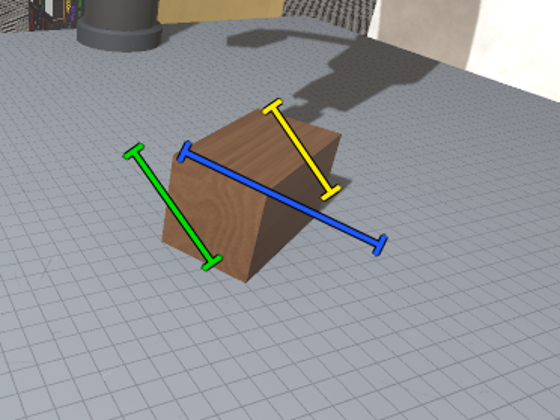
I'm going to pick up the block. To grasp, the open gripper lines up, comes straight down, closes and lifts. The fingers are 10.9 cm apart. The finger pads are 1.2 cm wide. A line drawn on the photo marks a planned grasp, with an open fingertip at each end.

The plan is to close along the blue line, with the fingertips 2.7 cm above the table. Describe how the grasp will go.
It's held firmly, and lifts cleanly.
